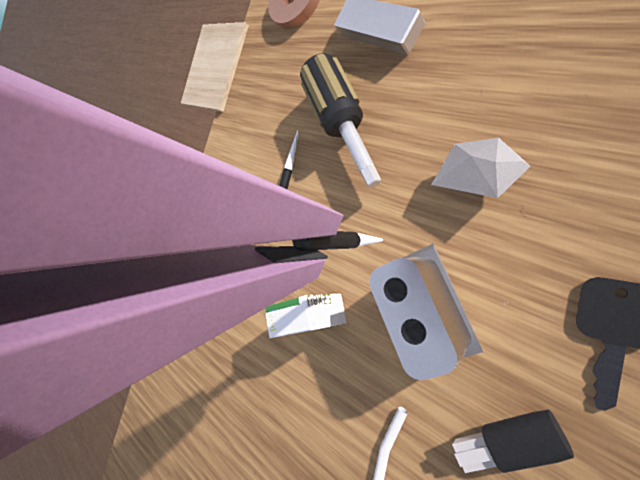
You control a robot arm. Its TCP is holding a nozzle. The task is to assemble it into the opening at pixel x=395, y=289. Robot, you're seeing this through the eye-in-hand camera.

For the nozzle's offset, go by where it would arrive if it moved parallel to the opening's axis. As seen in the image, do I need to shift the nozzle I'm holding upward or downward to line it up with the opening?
downward

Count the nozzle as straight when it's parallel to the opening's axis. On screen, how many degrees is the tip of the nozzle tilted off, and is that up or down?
2°, up

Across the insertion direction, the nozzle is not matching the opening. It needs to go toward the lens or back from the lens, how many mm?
Toward the lens, 3.6 mm.
